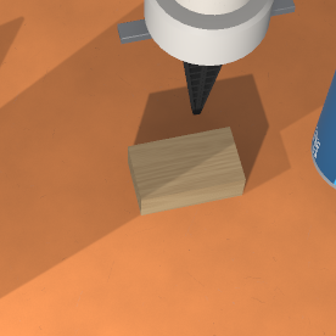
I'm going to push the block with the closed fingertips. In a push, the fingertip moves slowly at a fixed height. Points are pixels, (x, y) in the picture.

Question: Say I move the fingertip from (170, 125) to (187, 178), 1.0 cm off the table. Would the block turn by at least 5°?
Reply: No
